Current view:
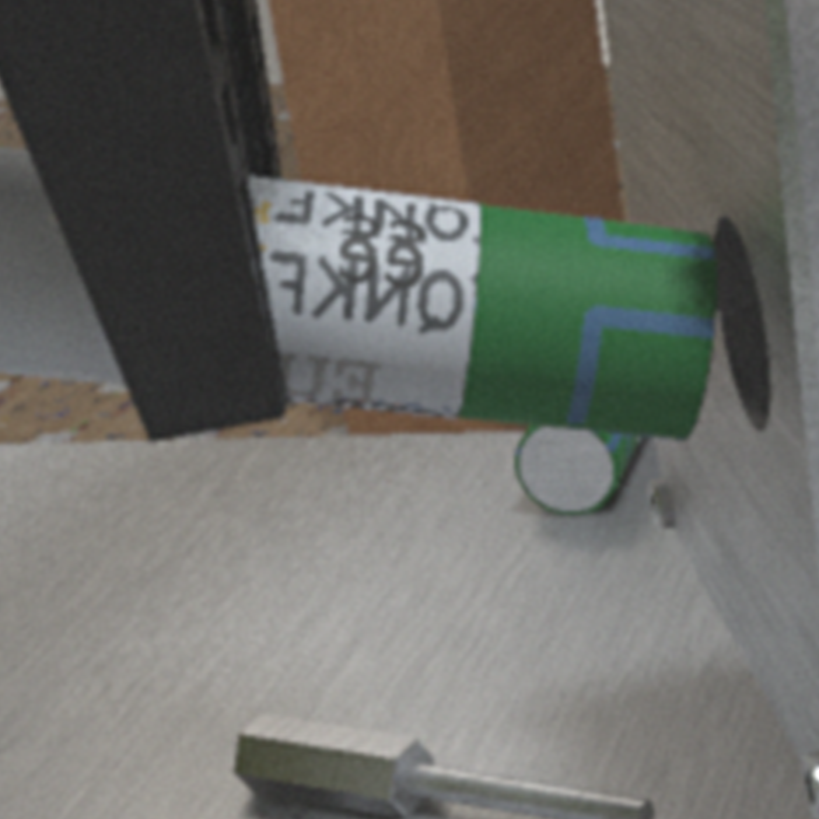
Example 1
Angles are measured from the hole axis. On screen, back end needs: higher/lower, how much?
Lower, 16.0°
